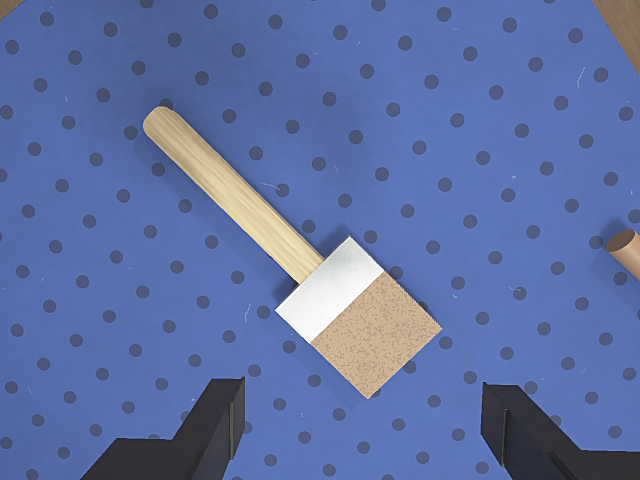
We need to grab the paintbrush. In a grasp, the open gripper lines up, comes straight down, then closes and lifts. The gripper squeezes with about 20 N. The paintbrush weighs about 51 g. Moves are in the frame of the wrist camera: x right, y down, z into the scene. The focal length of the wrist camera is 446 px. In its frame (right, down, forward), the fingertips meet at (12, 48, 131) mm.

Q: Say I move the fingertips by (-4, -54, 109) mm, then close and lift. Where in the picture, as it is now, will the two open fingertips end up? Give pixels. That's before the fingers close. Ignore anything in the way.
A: (271, 229) and (399, 231)

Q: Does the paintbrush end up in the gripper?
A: No
